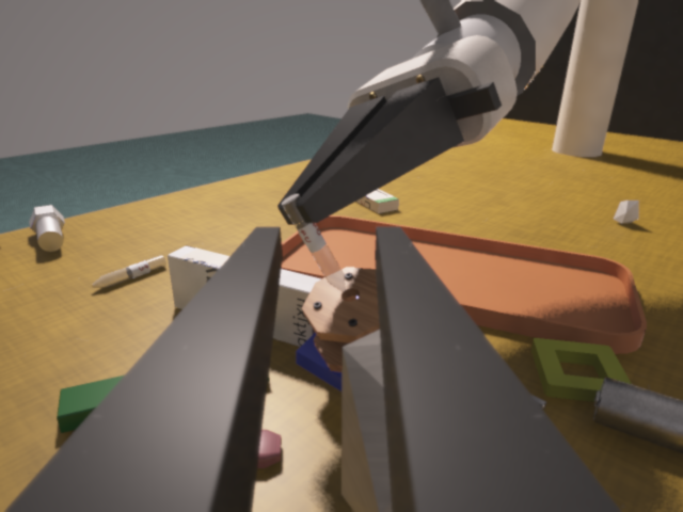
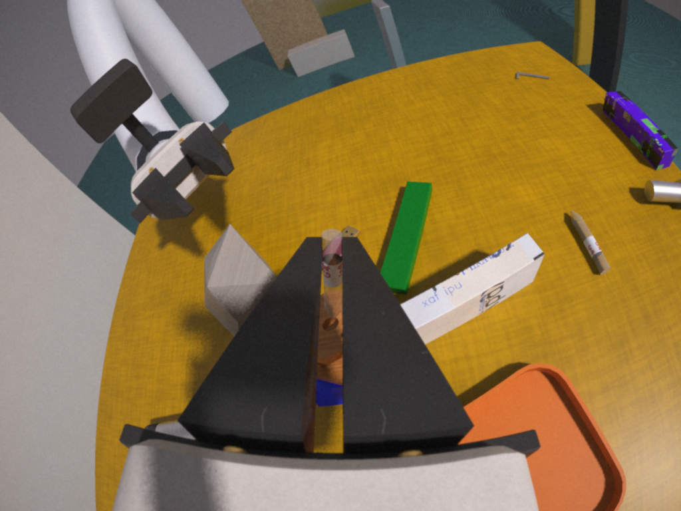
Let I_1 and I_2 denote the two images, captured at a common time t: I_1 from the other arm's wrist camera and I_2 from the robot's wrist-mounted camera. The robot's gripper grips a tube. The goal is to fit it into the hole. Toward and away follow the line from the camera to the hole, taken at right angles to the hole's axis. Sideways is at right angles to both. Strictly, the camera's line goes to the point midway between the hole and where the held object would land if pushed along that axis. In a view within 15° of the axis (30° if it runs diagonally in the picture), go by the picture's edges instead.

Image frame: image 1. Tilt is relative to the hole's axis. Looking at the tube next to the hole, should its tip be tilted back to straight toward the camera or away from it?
Its tip should be tilted back away from the camera.
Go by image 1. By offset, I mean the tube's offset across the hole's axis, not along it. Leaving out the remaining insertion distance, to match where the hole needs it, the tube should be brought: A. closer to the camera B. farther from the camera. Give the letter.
A
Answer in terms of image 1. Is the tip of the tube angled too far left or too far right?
Too far right
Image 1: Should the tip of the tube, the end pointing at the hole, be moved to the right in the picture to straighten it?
No
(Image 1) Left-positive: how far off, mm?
3 mm
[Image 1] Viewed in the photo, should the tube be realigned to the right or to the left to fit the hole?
Right
